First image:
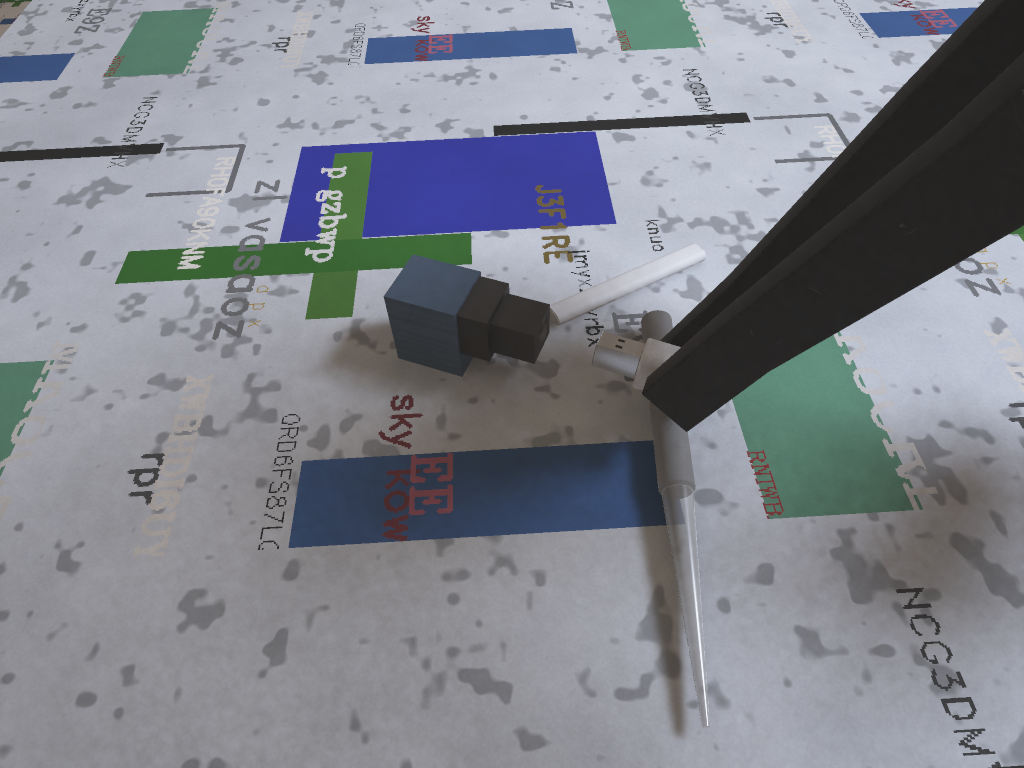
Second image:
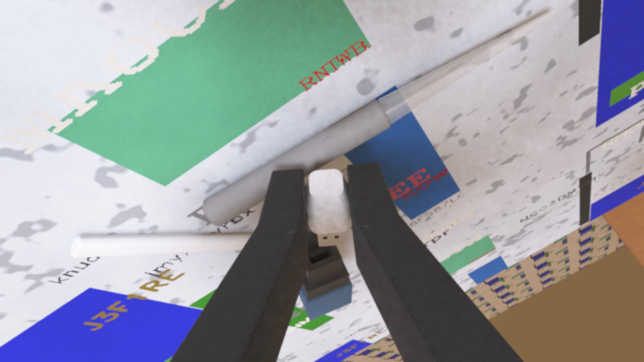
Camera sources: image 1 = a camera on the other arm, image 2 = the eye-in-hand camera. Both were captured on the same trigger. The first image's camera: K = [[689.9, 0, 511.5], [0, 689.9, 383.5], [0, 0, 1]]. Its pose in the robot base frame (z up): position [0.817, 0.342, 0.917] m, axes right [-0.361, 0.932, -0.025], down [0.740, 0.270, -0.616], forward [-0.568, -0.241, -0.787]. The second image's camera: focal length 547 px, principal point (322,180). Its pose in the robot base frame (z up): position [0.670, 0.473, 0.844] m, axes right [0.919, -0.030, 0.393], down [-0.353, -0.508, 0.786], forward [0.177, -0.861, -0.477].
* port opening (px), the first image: (542,334)
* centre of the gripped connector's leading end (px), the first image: (596,349)
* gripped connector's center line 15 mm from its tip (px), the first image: (651,365)
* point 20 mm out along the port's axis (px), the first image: (611,352)
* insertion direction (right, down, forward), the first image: [-0.93, -0.27, 0.24]
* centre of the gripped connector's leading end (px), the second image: (331,235)
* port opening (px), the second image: (318,250)
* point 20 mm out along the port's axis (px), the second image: (316,224)
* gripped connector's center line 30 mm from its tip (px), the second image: (326,183)
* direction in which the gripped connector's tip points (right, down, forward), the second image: [0.06, 0.55, 0.83]
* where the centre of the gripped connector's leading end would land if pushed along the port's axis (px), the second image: (331,255)
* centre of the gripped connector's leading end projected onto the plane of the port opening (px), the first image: (538,333)

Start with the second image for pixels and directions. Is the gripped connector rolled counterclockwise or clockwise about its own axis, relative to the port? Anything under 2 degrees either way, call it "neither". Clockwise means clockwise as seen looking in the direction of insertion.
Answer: clockwise

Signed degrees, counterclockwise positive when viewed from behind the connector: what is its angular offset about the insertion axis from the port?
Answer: -19.9

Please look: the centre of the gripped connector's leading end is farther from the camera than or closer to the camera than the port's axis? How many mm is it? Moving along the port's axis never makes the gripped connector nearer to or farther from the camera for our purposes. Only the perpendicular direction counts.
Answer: closer, 2.4 mm

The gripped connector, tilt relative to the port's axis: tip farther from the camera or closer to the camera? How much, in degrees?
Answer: closer, 3.0 degrees
